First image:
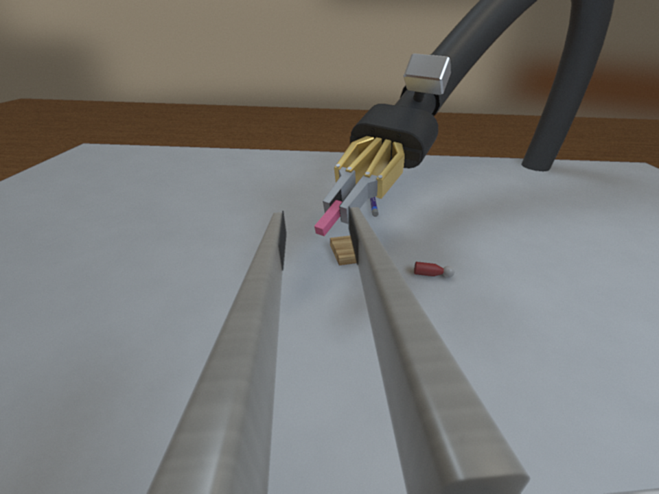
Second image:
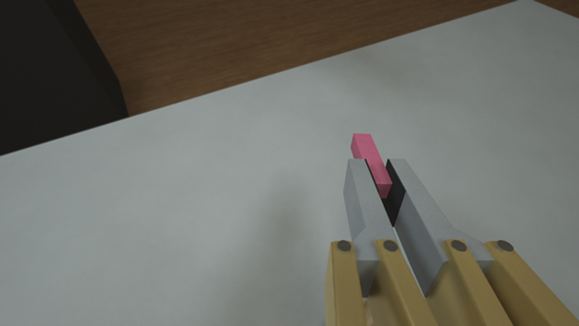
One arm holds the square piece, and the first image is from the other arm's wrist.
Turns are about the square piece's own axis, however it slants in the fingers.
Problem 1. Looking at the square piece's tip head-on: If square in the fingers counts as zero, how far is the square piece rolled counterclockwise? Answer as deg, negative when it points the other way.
2
